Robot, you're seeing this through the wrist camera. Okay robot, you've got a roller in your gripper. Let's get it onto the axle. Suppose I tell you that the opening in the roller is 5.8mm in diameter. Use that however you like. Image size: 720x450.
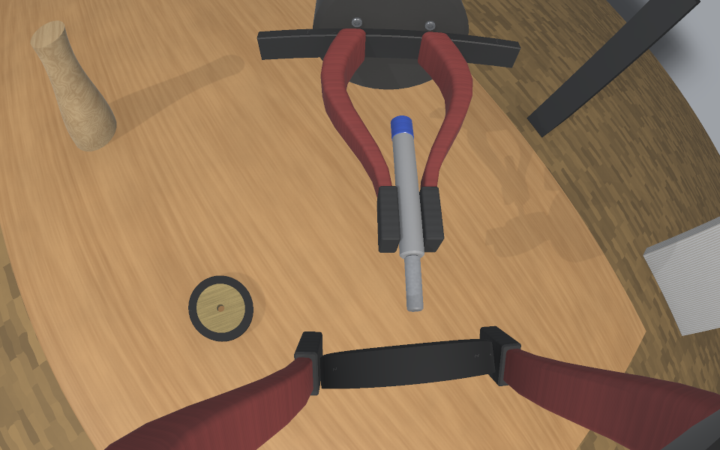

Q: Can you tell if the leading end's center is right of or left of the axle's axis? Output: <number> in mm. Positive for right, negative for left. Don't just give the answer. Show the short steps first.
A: Leading end at (405, 351), axle at (415, 310)
Gap along the axis ≈ 12.5 mm
Pushed straight on, it lands at (404, 310)
Its miss has a component of 11.0 px left
Scale that way ≈ 3.29 px/mm
Offset = 11.0 / 3.29 = 3.3 mm
Answer: -3.3

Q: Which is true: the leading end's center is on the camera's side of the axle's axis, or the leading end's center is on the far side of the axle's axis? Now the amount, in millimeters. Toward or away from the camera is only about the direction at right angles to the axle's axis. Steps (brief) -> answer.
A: Leading end at (405, 351), axle at (415, 310)
Gap along the axis ≈ 12.5 mm
Pushed straight on, it lands at (404, 310)
Its miss has a component of 1.0 px towards the camera
Scale that way ≈ 0.59 px/mm
Offset = 1.0 / 0.59 = 1.7 mm
Answer: 1.7 mm to the camera's side

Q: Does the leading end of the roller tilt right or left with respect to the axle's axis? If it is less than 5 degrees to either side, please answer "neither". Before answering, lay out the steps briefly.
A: Leading end at (405, 351)
10 mm back along its center line: (408, 384)
If it were straight, that would be at (406, 384)
The difference has a component of 1.7 px right
At about 3.44 px/mm, that's 1.7 / 3.44 = 0.5 mm
Its rear end leans asin(0.5 / 10) = 3° that way, so its leading end points left
Answer: neither

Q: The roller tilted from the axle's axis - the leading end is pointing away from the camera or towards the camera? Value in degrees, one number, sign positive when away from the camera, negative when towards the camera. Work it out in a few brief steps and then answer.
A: If it were straight, the roller would be seen about 86° from end-on
It's seen about 86° from end-on
Its rear end leans 86 - 86 = 0°
Answer: 0
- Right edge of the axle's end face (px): (422, 310)
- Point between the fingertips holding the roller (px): (402, 349)
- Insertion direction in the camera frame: [-0.01, -0.91, 0.40]
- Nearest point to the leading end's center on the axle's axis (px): (417, 351)
